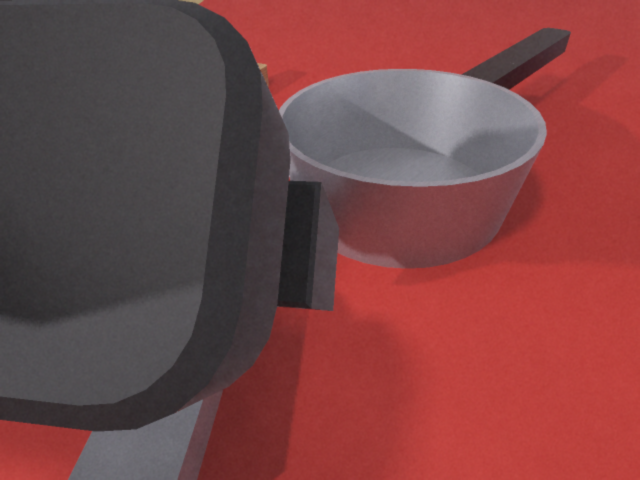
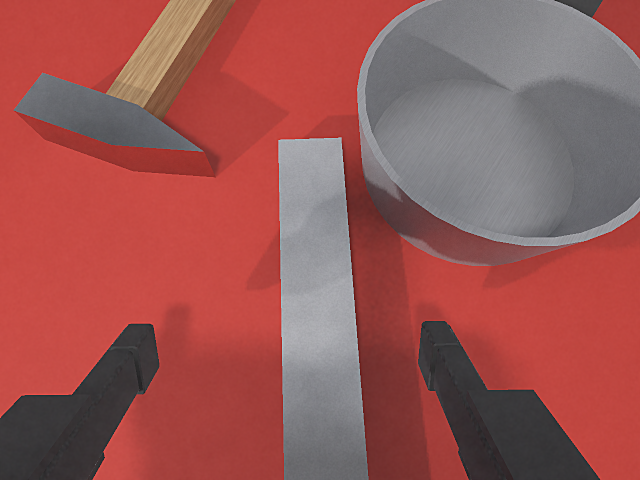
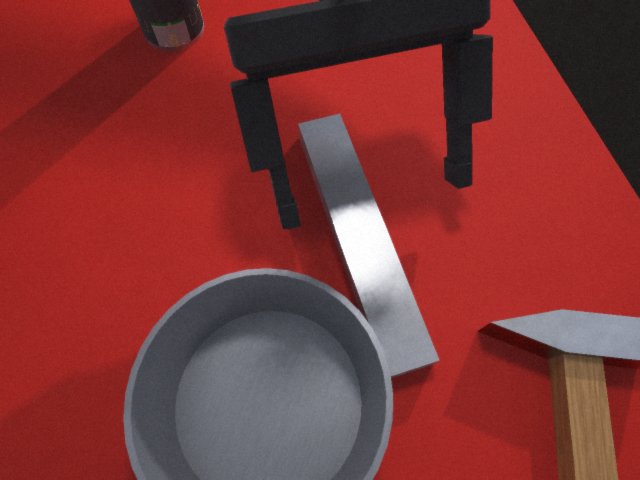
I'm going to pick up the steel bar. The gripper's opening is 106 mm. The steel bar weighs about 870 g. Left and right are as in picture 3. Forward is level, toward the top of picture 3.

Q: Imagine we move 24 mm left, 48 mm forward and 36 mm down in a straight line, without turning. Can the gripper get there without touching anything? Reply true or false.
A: false
